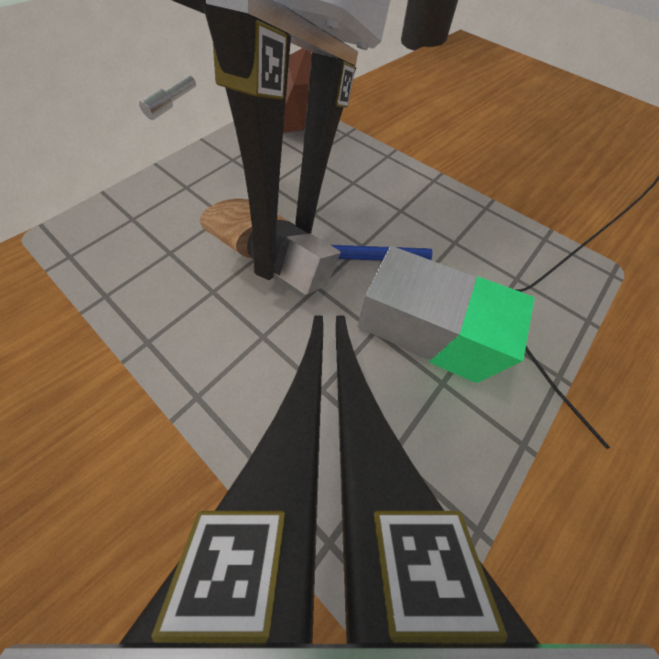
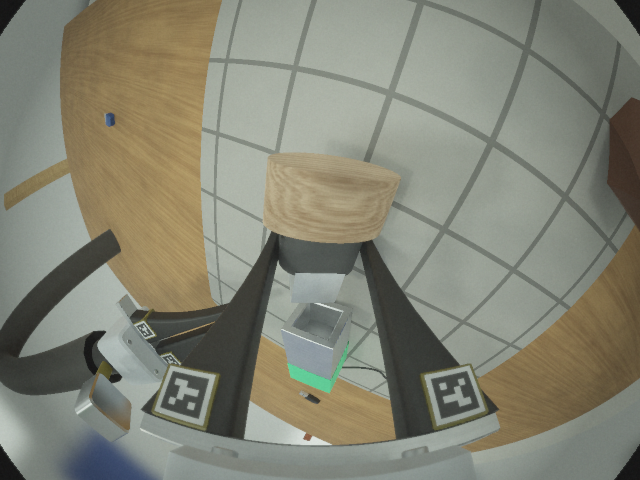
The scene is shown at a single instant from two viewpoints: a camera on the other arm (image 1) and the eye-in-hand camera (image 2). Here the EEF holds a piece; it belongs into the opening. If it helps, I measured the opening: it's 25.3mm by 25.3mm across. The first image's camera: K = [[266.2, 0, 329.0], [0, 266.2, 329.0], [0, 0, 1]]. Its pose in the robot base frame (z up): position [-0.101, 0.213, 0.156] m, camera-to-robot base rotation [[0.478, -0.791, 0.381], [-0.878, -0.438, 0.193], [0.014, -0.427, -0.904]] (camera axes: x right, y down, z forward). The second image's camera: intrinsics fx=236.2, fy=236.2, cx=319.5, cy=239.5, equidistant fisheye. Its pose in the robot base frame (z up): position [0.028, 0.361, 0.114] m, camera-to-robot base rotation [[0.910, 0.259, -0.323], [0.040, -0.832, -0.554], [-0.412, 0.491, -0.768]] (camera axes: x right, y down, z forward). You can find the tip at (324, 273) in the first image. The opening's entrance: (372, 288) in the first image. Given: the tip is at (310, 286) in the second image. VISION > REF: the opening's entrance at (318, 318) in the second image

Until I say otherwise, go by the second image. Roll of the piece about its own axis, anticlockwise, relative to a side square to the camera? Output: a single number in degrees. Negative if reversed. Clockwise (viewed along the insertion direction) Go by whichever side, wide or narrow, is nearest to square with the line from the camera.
17.1
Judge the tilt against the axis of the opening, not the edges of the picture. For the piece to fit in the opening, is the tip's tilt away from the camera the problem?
Yes
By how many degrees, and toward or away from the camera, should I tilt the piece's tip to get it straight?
4.9 degrees, toward the camera.
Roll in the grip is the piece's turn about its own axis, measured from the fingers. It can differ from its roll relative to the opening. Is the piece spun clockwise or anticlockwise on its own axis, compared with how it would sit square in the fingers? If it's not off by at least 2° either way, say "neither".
Anticlockwise
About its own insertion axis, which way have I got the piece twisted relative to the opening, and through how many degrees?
Counterclockwise, through 33.5 degrees.
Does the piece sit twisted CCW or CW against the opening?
It sits twisted 33.5° CCW.
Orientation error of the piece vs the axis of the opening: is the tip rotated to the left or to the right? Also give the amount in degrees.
Left, 10.4°
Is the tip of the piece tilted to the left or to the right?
The tip is tilted to the left.
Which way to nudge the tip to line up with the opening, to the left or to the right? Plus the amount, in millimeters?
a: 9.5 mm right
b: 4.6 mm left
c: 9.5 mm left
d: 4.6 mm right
d
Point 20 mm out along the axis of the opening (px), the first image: (342, 276)
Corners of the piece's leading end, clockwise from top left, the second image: (289, 272), (326, 273), (333, 302), (291, 302)
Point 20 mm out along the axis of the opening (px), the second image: (318, 298)
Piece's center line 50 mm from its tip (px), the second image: (327, 214)
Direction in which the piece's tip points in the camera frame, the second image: [-0.18, 0.78, 0.59]
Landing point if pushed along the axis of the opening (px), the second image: (311, 318)
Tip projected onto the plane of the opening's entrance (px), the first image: (370, 292)
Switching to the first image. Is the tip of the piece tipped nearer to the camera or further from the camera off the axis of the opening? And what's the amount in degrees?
Nearer, 6.8°
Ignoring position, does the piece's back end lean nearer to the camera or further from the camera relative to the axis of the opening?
Further
